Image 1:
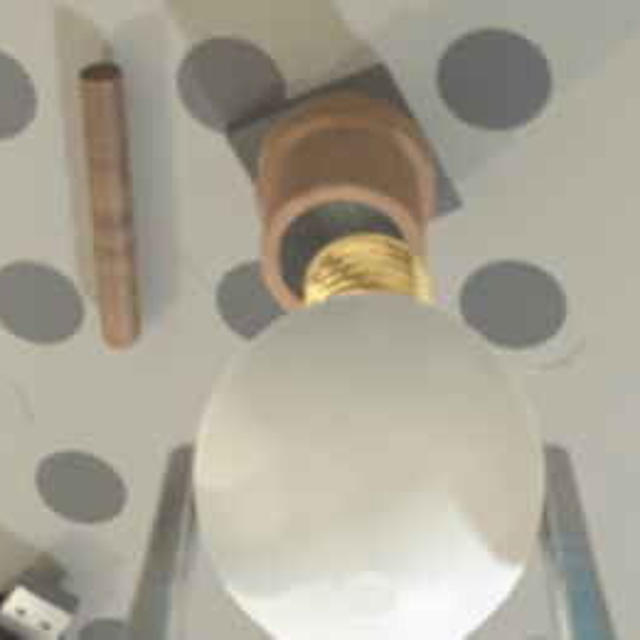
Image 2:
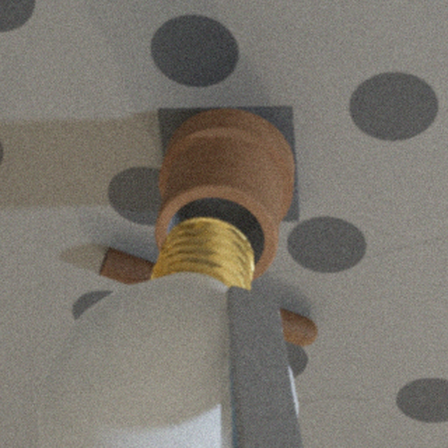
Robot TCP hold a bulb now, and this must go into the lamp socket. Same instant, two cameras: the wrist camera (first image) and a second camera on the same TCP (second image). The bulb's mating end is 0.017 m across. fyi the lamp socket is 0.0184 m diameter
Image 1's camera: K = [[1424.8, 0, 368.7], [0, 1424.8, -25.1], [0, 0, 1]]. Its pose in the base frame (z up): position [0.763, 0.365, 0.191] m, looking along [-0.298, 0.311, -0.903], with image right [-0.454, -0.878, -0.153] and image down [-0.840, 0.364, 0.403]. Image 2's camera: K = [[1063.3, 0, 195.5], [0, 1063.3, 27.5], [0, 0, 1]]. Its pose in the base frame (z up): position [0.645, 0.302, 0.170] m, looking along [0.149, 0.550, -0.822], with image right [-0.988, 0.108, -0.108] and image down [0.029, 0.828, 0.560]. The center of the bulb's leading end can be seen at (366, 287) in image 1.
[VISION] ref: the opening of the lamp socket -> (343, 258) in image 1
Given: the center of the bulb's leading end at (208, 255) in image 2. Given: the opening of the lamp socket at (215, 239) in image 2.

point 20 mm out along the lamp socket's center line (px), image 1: (340, 340)
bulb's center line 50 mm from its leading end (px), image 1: (370, 543)
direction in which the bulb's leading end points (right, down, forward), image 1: [-0.01, -0.30, 0.95]
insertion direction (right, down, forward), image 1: [0.00, -0.33, 0.94]
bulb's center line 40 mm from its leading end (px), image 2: (166, 418)
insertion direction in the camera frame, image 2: [0.12, -0.41, 0.90]
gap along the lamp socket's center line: 10.1 mm
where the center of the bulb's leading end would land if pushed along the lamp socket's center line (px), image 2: (214, 222)
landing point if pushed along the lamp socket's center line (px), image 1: (366, 247)

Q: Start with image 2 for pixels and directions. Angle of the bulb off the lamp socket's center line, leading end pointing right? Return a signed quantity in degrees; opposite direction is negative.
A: 2

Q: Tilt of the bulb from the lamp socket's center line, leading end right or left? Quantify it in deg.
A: right, 2°

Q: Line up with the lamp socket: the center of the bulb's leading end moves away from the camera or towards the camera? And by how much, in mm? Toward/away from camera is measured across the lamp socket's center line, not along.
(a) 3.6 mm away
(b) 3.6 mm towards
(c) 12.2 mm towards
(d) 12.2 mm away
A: a

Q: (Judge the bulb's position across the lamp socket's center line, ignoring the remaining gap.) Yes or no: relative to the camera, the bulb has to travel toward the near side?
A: No
